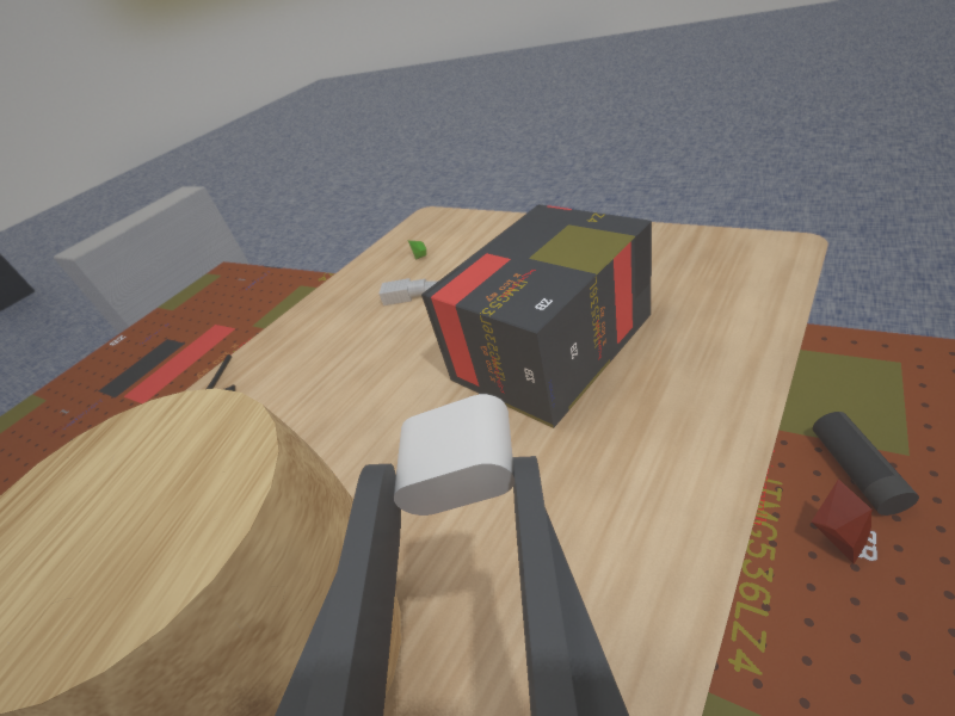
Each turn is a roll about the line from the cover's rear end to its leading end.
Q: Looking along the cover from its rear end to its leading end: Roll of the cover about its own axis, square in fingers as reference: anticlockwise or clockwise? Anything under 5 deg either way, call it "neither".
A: Anticlockwise
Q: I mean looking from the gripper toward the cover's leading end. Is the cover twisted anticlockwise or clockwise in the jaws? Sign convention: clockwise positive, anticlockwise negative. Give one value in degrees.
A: -21
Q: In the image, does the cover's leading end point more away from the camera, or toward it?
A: Away
